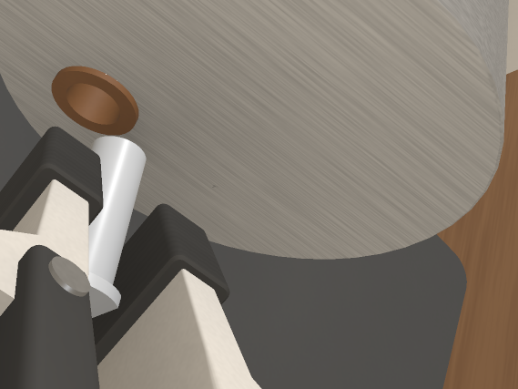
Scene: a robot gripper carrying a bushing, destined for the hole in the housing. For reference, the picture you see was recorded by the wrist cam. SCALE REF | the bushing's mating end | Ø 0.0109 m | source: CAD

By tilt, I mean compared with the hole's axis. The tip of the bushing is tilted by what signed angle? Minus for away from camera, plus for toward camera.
-5°
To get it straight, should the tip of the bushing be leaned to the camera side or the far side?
Lean it 5° to the camera side.
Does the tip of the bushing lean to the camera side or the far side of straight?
It leans to the far side, by 5°.
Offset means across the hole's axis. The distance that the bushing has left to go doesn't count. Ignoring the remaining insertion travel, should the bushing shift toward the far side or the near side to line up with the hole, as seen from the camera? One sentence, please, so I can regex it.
It should shift toward the near side.
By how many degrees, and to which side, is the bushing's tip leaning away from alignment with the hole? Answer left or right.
8 degrees, left
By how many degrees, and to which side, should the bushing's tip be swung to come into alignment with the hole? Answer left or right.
8 degrees, right
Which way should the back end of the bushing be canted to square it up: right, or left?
It should be canted left.
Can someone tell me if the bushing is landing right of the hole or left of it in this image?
It's landing right of it.
